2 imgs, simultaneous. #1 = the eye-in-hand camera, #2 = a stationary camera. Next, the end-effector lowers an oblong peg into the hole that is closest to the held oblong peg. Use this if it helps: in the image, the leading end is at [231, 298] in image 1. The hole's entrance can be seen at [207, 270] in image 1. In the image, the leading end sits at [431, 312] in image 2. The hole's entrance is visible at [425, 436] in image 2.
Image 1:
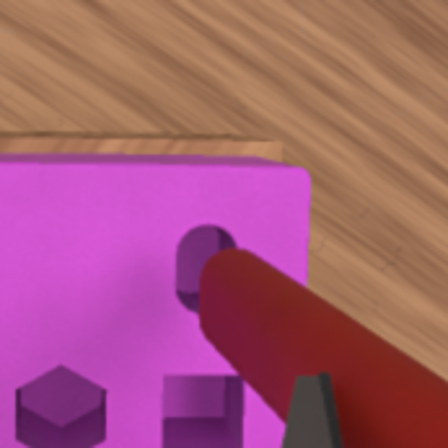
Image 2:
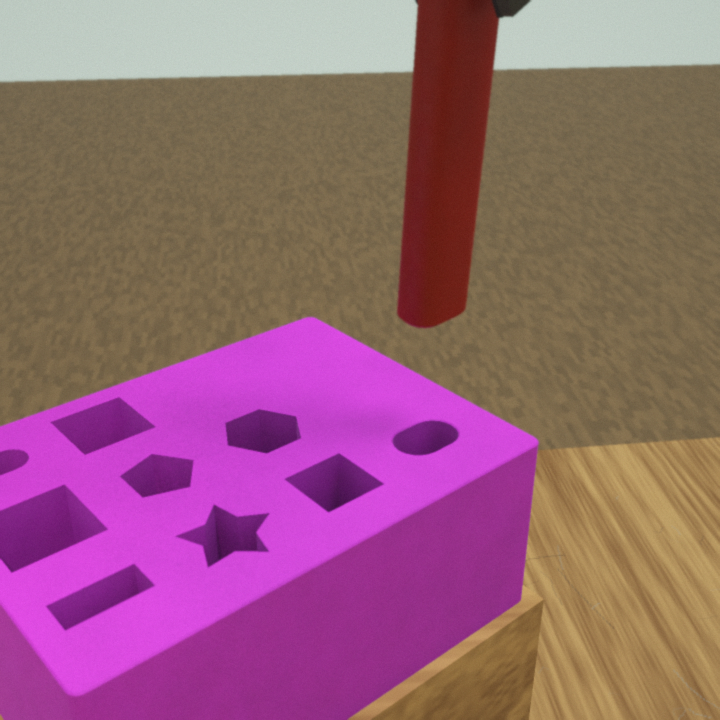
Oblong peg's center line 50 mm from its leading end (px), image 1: [321, 374]
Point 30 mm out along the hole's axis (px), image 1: [227, 293]
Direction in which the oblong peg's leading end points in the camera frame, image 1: [-0.19, -0.24, 0.95]
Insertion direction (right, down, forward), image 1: [-0.09, -0.19, 0.98]
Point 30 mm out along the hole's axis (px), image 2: [430, 333]
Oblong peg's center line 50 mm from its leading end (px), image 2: [449, 111]
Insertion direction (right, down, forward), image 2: [0.00, 0.88, 0.48]
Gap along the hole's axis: 36 mm
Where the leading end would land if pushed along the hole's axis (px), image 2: [425, 436]
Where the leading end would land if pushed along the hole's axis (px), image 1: [207, 270]
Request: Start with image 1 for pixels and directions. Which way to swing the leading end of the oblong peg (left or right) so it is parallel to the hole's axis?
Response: Right
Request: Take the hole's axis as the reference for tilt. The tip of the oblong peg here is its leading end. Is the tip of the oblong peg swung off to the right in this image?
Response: No.
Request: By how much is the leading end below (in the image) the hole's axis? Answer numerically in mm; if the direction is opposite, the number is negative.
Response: 0
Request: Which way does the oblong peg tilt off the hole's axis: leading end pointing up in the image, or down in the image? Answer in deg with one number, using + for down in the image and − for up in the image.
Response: -3
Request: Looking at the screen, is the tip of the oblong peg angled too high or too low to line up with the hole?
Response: Too high
